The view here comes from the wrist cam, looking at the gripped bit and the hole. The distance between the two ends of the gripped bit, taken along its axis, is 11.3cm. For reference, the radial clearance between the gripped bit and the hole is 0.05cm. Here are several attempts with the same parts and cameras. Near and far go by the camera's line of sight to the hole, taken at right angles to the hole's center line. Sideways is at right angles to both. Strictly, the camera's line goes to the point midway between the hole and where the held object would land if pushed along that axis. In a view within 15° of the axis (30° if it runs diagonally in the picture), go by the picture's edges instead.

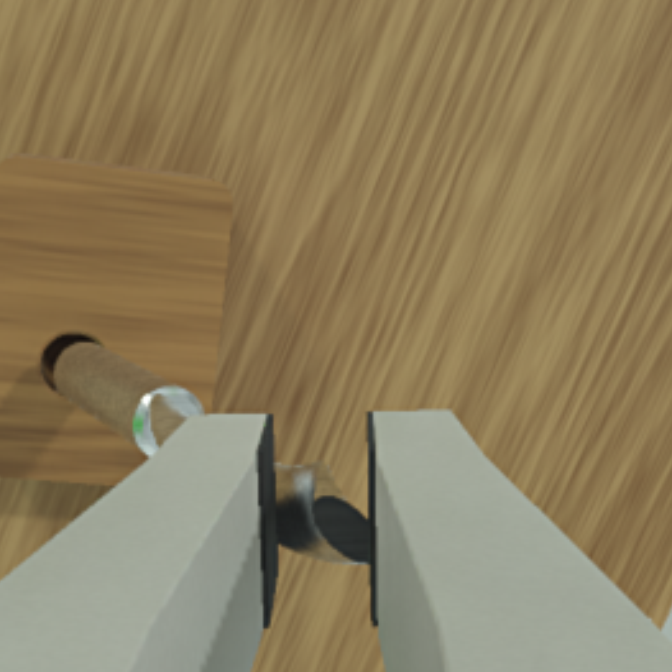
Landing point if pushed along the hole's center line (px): (82, 362)
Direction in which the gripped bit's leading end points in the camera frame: [-0.44, -0.25, 0.86]

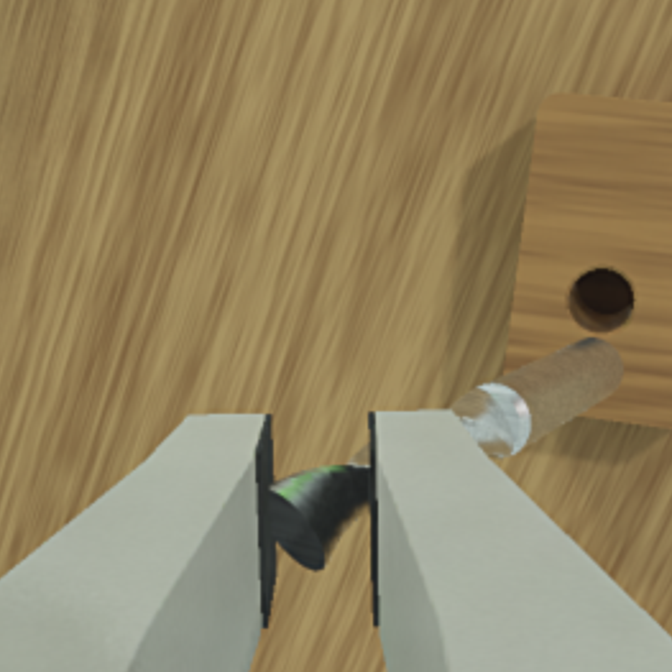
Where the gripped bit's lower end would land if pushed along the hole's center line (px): (599, 351)
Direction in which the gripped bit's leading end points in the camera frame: [0.47, -0.26, 0.84]

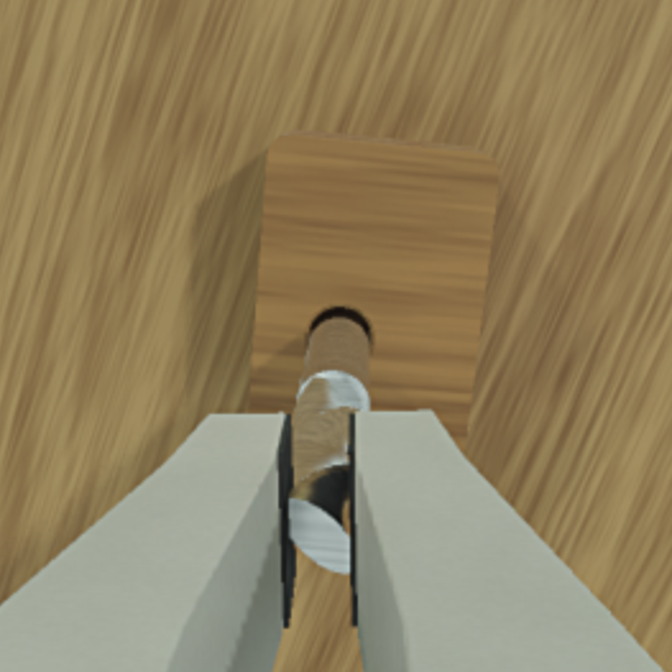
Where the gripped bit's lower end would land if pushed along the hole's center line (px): (339, 339)
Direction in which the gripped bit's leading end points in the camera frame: [0.02, -0.31, 0.95]

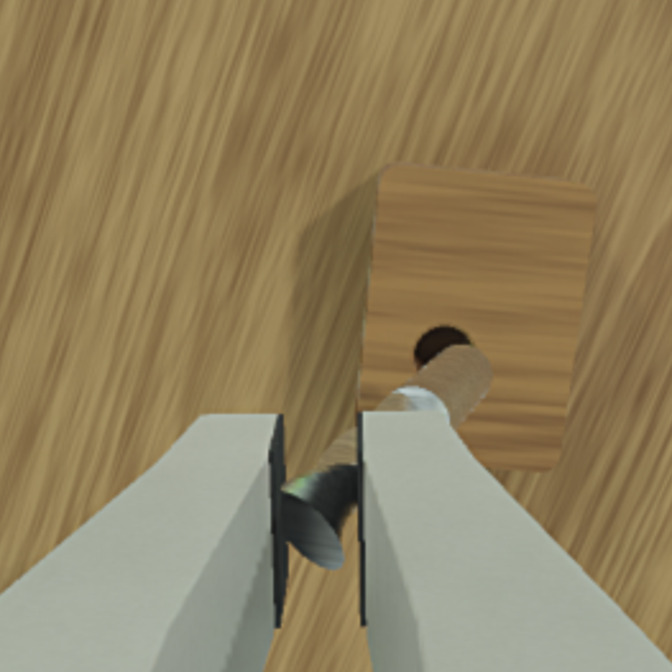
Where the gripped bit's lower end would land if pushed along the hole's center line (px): (453, 350)
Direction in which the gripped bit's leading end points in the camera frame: [0.25, -0.26, 0.93]

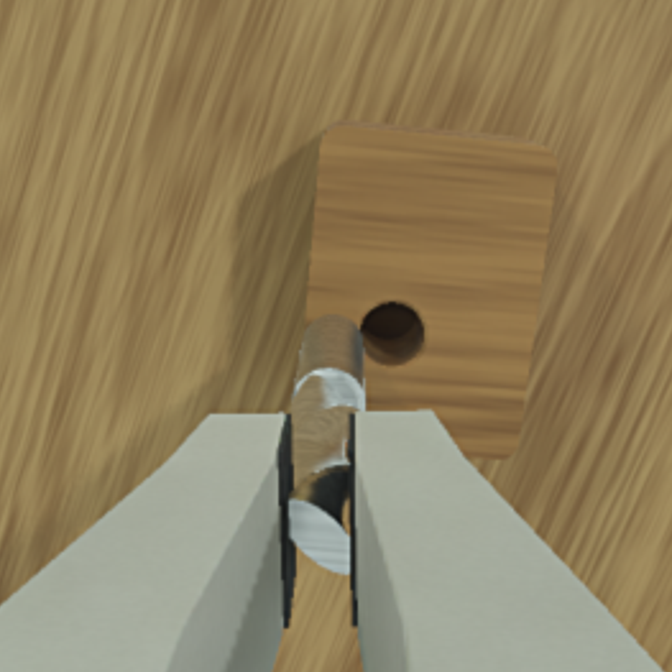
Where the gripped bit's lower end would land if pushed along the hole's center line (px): (332, 340)
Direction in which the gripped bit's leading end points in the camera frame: [0.01, -0.32, 0.95]

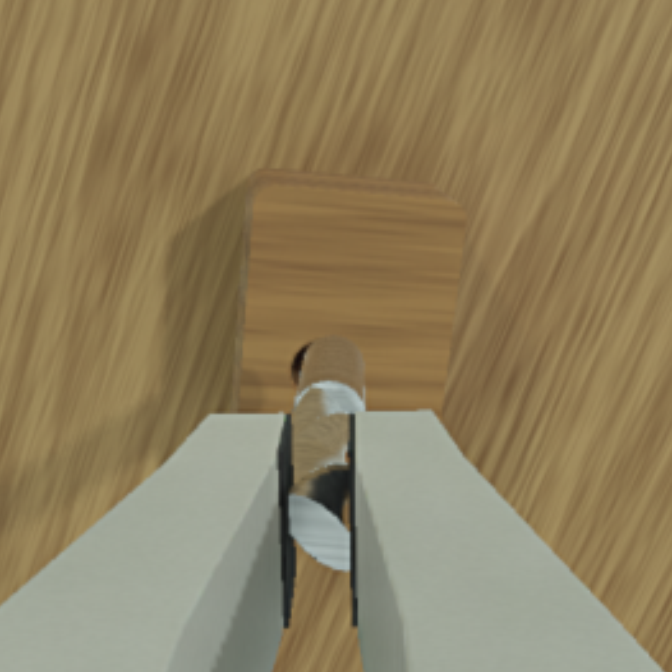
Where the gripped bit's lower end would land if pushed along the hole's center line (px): (319, 331)
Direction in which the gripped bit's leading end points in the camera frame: [0.01, -0.28, 0.96]

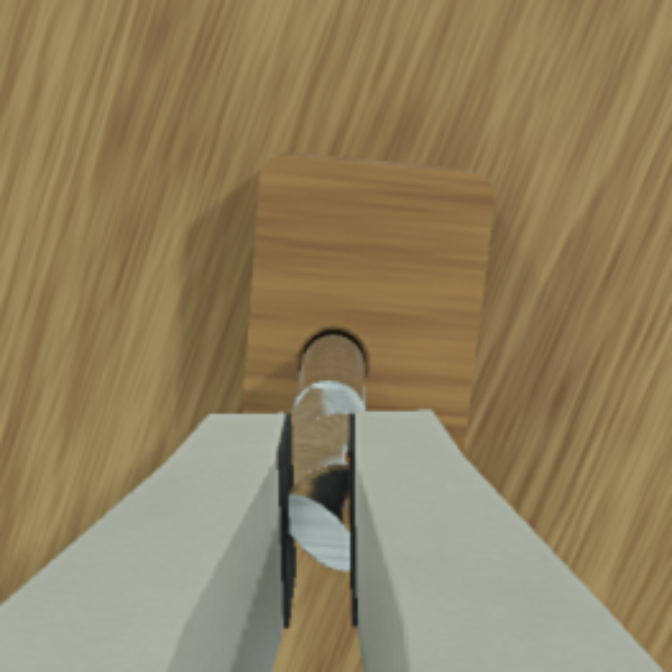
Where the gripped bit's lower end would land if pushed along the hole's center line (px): (333, 362)
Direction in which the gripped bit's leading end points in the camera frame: [0.01, -0.28, 0.96]

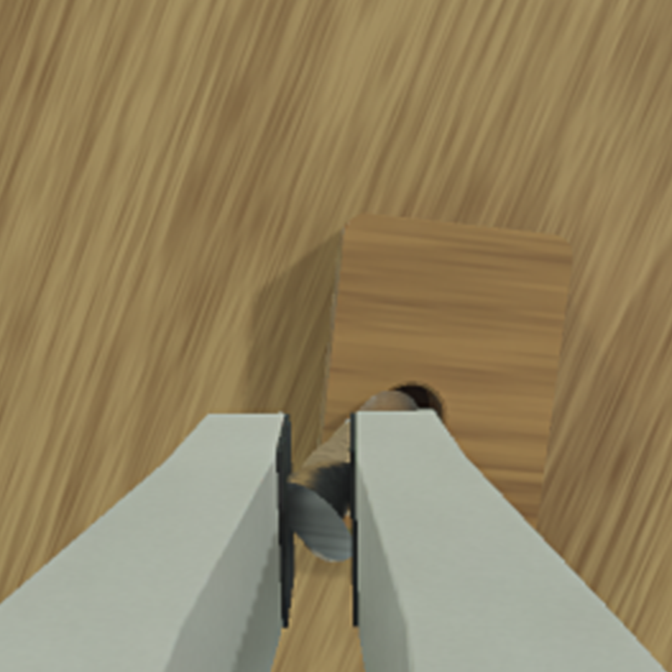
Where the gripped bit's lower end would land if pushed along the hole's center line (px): (390, 418)
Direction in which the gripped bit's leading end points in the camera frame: [0.12, -0.17, 0.98]
